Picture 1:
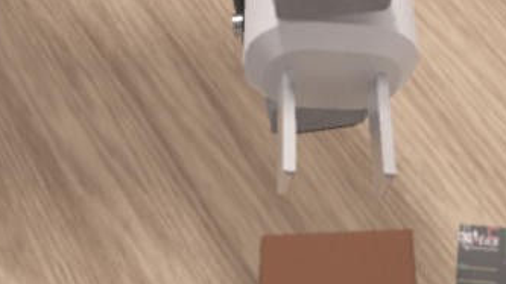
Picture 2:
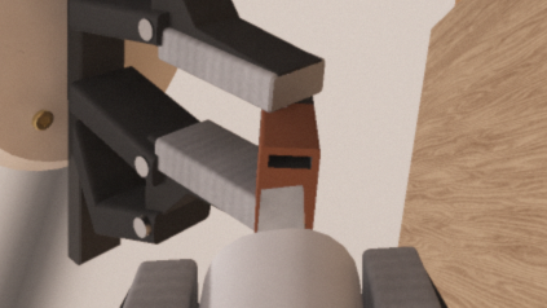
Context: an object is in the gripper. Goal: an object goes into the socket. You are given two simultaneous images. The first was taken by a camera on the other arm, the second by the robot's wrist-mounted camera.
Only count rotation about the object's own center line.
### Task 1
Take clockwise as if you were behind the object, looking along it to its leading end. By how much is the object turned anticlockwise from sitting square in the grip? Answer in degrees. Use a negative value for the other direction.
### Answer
5
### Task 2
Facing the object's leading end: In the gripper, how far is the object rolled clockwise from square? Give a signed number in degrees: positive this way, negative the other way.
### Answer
5
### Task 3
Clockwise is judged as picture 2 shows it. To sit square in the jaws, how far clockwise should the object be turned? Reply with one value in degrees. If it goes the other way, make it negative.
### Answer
5
